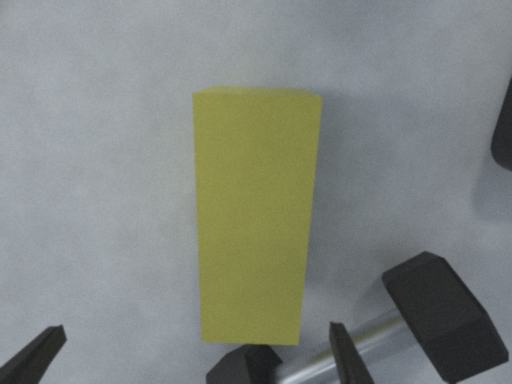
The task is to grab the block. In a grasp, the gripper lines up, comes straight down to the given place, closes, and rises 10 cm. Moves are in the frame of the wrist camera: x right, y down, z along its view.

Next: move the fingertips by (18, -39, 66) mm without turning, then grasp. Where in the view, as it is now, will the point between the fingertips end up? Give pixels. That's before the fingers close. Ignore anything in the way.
(252, 205)

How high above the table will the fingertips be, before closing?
39 mm

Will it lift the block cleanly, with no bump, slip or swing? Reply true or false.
true

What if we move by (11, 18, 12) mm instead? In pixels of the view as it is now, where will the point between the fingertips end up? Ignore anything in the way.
(232, 365)

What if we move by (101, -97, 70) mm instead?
(404, 99)

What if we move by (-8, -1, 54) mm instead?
(200, 282)

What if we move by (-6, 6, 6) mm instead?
(180, 341)

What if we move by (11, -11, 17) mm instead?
(231, 282)
